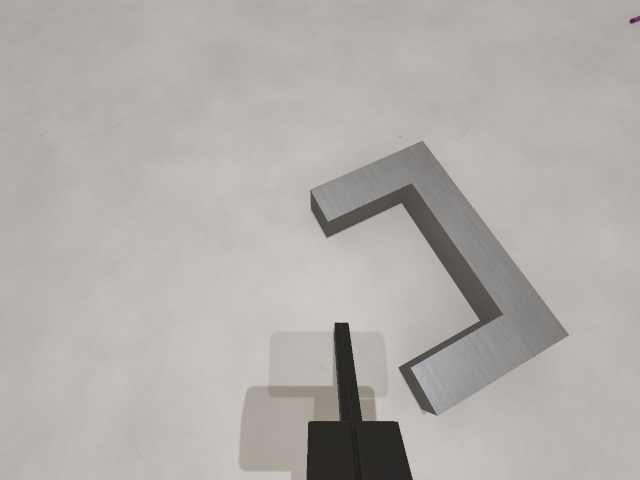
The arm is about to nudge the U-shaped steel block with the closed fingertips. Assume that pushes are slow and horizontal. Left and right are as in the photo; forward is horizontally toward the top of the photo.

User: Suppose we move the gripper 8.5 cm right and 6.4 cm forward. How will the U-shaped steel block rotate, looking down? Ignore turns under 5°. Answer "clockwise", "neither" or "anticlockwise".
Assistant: neither

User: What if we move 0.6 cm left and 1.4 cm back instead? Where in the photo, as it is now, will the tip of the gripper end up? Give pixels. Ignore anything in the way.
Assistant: (329, 360)
